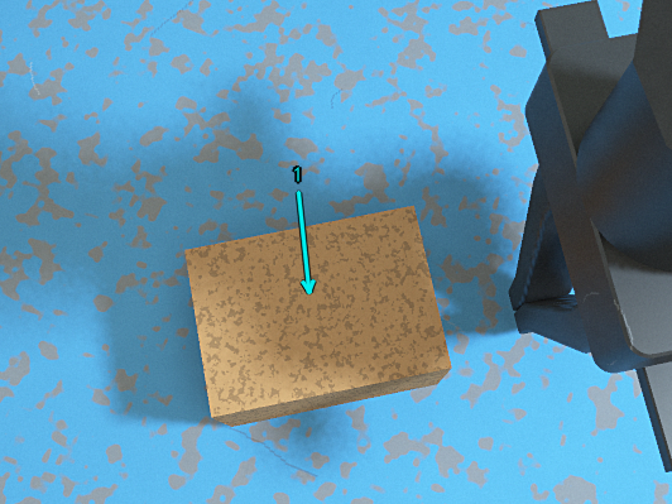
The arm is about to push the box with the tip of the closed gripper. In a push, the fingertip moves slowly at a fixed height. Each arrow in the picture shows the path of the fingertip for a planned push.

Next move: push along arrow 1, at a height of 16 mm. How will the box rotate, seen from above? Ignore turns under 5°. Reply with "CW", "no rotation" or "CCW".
no rotation
